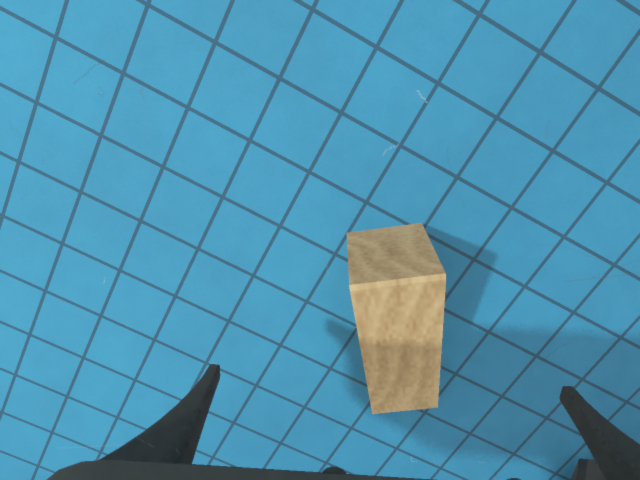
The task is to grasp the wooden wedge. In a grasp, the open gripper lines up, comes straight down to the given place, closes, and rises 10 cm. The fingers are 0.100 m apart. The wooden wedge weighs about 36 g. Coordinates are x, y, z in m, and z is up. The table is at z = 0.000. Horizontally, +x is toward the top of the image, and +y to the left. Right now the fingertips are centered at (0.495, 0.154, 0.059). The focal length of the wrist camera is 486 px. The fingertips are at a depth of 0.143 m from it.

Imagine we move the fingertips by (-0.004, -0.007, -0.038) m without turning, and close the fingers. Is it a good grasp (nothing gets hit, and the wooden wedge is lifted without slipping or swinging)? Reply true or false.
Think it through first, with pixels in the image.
Open fingertips: (262, 316) and (533, 333)
Their height above the table: 0.020 m
Way in: clear.
The fingers overlap it by 0.012 m from their tips.
Width at the pads: 0.030 m
Once gripped, the pads press on it about 10° from head-on.
Weight: about 36 g
Center of mass: (395, 316), 0.001 m horizontally from the middle of where it's gripped
The pads can hold that.
Answer: true

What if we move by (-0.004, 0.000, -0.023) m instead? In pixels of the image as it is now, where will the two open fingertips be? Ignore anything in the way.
(236, 338) and (529, 356)

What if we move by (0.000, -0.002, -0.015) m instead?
(237, 343) and (548, 362)
